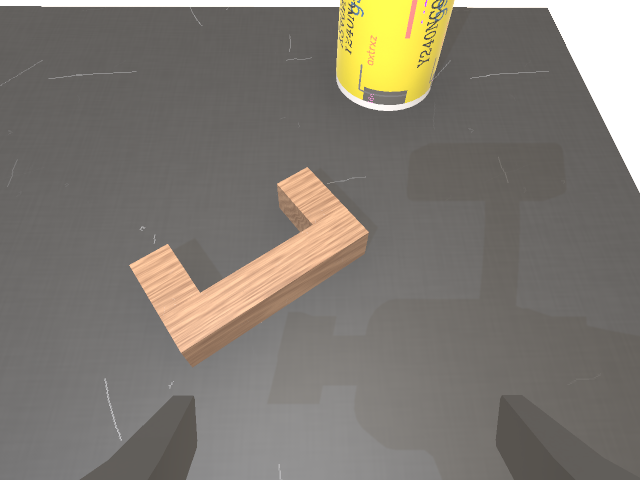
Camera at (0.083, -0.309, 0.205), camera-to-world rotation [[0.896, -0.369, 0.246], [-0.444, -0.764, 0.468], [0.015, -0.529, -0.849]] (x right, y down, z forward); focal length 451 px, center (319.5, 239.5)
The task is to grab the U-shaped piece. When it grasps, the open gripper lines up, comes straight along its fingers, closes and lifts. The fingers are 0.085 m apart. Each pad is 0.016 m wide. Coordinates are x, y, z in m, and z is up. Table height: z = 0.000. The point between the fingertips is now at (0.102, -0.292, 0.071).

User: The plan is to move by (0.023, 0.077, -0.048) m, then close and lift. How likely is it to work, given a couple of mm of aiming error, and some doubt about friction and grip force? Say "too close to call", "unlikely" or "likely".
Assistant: unlikely

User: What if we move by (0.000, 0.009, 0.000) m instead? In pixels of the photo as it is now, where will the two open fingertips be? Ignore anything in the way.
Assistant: (186, 390) and (478, 390)

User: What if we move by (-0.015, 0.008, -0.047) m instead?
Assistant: (178, 442) and (408, 441)
